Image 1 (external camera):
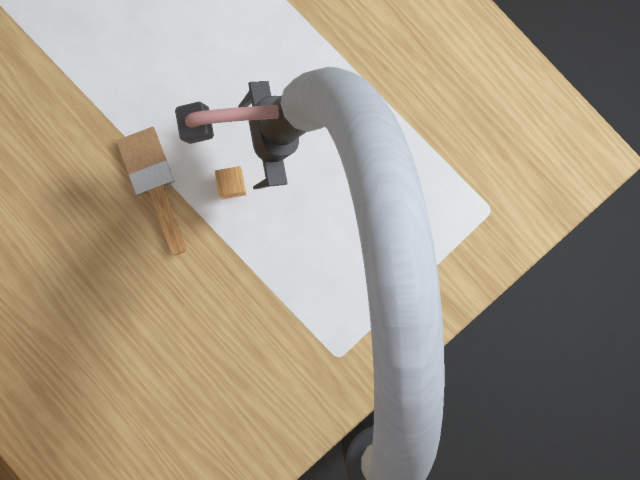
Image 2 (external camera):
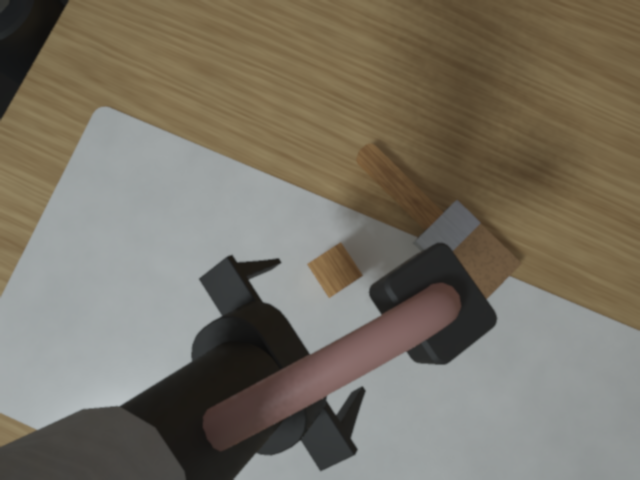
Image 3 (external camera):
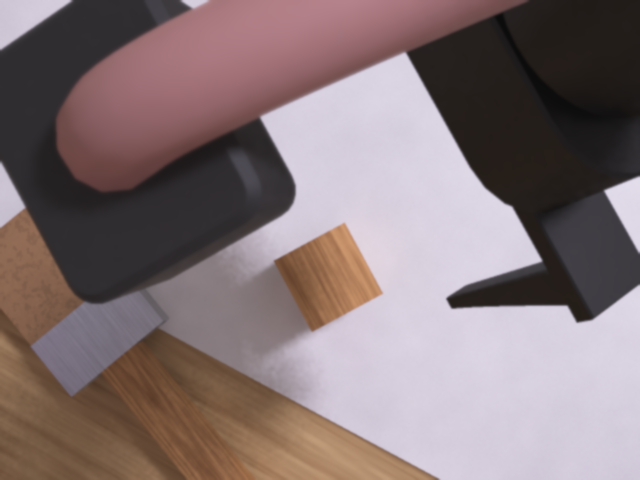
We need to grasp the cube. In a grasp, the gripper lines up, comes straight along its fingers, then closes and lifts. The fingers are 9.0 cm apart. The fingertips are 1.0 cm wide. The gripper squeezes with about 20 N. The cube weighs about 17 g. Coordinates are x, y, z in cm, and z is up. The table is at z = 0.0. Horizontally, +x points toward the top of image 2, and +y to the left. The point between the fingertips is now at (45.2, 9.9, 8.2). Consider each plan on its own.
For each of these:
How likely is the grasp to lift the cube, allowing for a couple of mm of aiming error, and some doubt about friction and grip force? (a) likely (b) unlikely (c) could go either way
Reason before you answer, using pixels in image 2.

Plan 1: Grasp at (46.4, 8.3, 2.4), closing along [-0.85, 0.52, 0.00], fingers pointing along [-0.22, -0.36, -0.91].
Open fingertips: (306, 357) and (368, 254)
Their height above the table: 2.4 cm
Way in: clear.
The fingers overlap it by 0.9 cm from their tips.
They meet a corner or a slope.
That's too steep for friction to hold.
Answer: b

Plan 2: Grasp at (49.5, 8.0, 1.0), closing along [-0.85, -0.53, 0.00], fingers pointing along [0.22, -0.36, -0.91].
Open fingertips: (311, 217) and (371, 313)
Their height above the table: 1.0 cm
Way in: clear.
The fingers overlap it by 2.5 cm from their tips.
Width at the pads: 3.0 cm
Once gripped, the pads press on it head-on.
Weight: about 17 g
Center of mass: (334, 270)
The pads can hold that.
Answer: a
